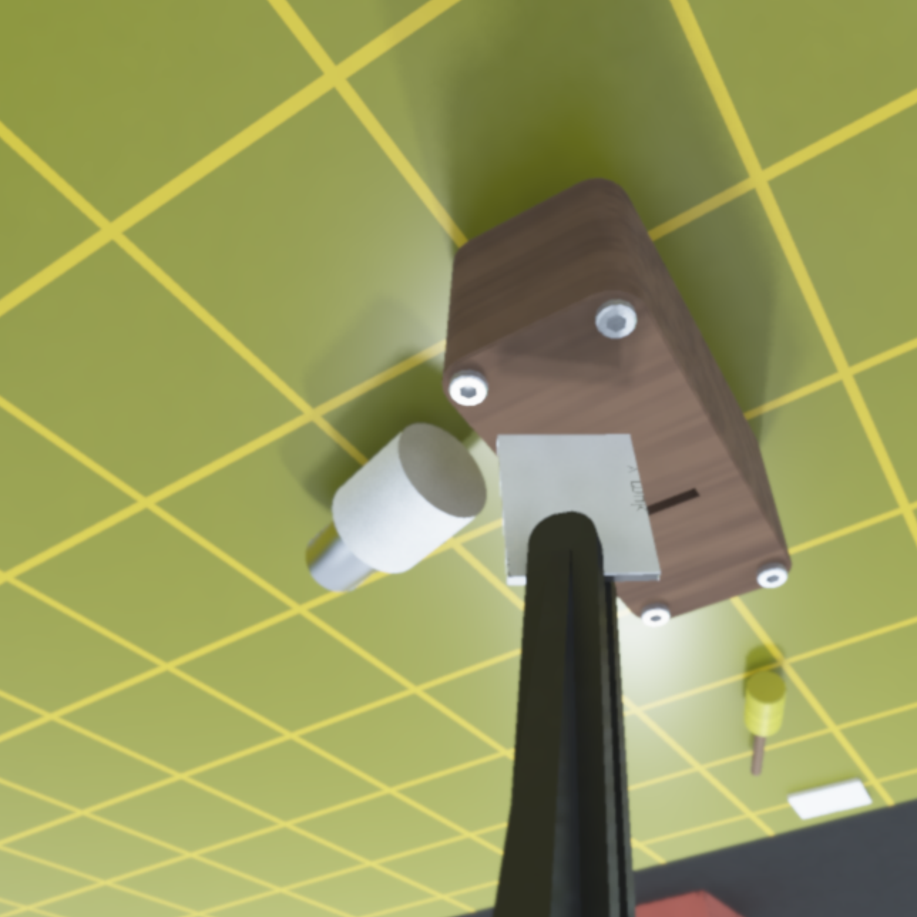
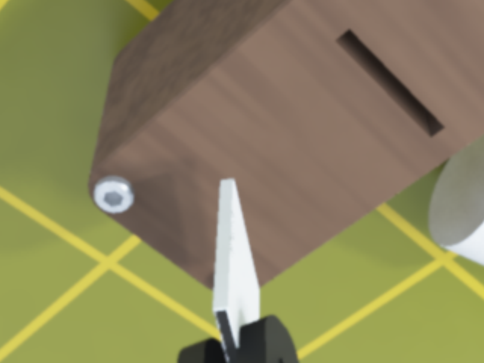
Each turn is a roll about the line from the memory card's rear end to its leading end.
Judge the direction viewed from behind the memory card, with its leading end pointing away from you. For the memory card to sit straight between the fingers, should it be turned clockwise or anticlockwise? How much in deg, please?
anticlockwise, 19°

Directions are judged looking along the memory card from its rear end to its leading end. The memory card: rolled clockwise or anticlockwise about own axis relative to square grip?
clockwise

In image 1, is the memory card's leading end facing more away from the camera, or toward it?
away

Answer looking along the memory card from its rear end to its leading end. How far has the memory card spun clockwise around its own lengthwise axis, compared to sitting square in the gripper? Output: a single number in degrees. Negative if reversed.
+19

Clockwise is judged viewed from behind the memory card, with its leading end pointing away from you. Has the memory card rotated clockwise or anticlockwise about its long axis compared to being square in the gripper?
clockwise
